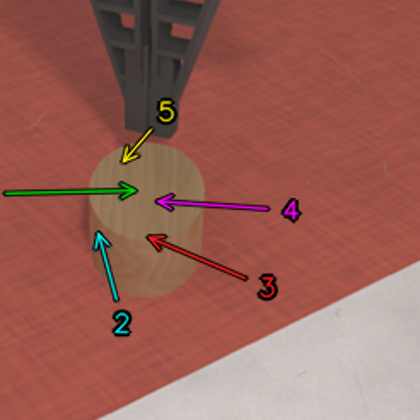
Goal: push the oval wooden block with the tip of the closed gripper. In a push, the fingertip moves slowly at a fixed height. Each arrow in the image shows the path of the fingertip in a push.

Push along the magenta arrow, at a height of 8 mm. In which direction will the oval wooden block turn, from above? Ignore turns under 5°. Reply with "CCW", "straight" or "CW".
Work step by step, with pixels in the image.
The push goes from (267, 208) to (158, 201).
In the image, it goes mostly left.
The center of mass is at (146, 215). Projected to the push's height, it's at (146, 222).
The push's line passes above the center of mass.
Pushing left, above the center of mass, turns it counterclockwise.
Answer: CCW
